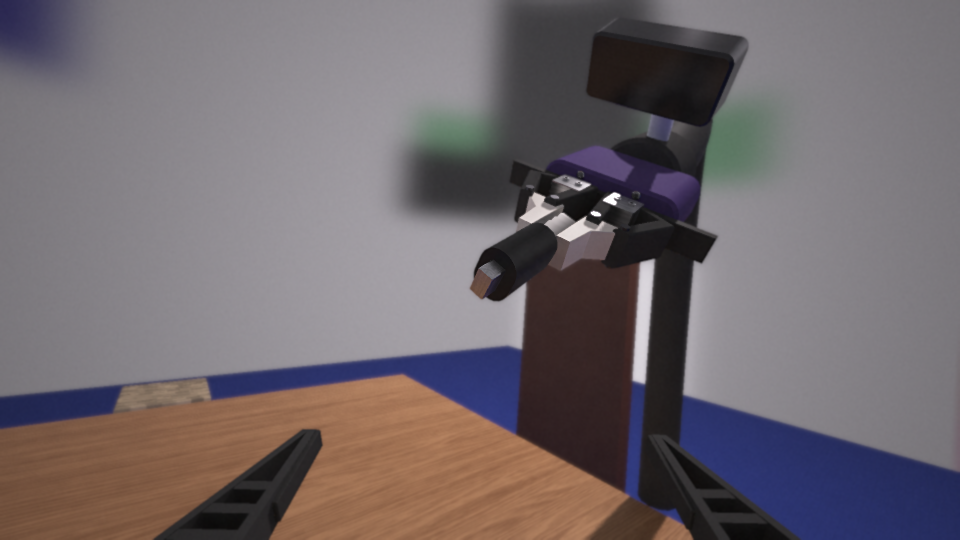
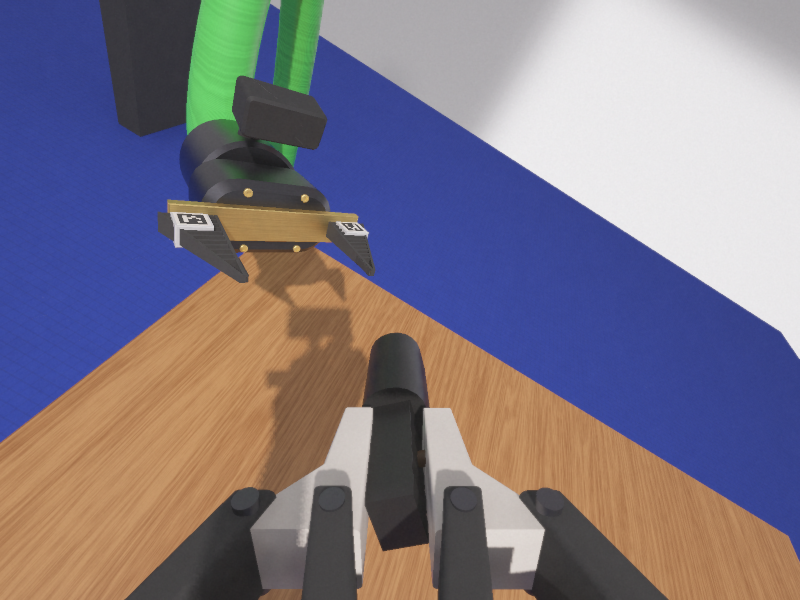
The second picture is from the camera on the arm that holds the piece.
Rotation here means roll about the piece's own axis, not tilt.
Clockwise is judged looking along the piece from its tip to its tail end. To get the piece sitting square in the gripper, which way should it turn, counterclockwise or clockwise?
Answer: counterclockwise
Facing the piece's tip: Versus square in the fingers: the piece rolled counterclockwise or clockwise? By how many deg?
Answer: clockwise, 14°
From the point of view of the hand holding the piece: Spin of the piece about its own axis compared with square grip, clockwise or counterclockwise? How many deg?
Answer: counterclockwise, 14°
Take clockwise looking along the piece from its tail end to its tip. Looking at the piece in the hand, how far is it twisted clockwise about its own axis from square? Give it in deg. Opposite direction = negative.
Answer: -14
